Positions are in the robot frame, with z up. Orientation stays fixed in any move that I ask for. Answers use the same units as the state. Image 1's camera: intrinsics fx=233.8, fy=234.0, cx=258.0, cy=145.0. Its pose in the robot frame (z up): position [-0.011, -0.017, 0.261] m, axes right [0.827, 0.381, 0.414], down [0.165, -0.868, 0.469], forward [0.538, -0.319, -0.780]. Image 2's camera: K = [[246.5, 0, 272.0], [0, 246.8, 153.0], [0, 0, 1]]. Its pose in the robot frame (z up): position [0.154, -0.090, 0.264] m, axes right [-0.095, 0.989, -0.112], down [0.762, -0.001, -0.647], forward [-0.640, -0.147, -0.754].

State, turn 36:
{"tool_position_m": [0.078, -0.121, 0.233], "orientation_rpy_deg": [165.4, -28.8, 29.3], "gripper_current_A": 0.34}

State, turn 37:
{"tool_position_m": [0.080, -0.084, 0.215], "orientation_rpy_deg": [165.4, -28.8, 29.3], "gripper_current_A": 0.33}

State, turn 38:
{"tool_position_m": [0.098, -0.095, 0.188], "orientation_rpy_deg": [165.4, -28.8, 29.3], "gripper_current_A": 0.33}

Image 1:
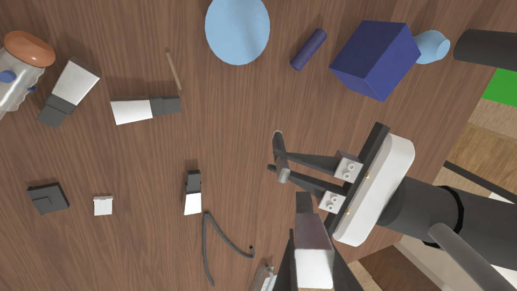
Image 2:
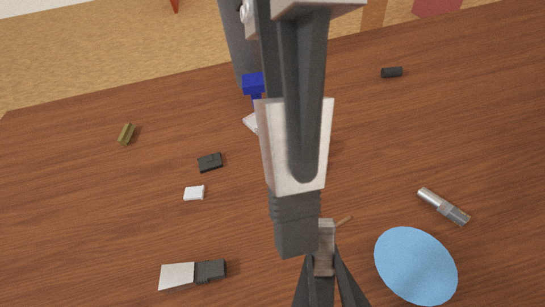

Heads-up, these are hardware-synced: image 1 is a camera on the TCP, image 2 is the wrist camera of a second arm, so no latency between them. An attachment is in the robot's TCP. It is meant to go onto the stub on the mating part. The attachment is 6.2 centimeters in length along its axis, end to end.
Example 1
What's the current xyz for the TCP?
[0.098, -0.095, 0.188]
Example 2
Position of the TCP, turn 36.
[0.078, -0.121, 0.233]
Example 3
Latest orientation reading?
[165.4, -28.8, 29.3]
